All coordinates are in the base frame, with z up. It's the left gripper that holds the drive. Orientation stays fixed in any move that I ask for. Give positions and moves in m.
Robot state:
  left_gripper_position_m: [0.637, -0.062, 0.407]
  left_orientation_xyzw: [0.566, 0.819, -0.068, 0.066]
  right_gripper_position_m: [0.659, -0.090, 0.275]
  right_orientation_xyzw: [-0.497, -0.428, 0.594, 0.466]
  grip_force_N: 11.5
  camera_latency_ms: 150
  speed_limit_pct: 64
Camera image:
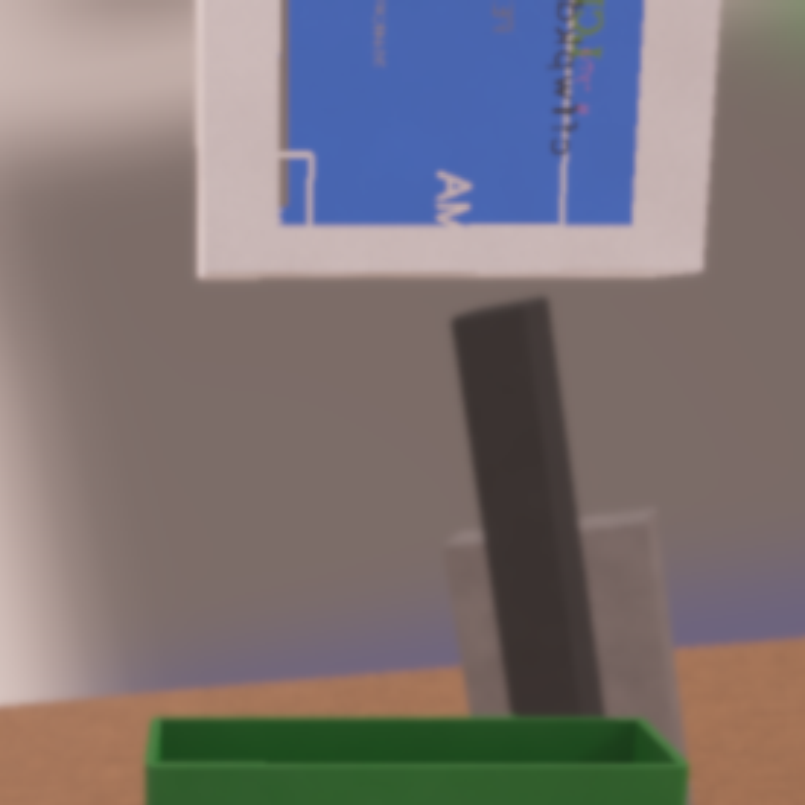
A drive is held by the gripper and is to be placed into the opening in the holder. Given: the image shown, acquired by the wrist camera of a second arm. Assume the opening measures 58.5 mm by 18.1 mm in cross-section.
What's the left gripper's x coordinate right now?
0.637 m
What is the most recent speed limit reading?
64%
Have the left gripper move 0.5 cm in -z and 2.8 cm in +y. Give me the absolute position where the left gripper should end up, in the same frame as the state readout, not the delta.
[0.637, -0.034, 0.402]
